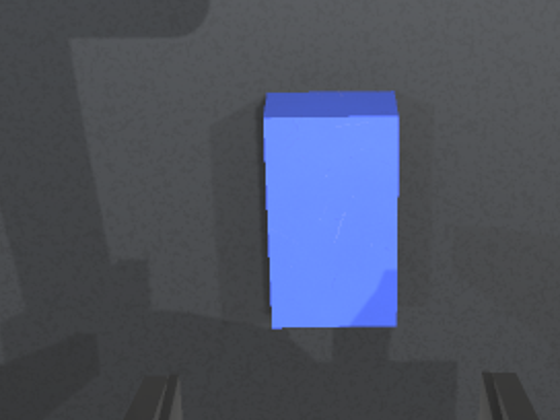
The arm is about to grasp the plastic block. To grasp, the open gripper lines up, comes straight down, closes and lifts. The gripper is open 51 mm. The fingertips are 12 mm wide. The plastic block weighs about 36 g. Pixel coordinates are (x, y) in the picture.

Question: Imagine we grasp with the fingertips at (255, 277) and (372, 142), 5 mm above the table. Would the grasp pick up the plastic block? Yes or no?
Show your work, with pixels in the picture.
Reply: Way in: a finger hits the plastic block at (395, 172).
Answer: No
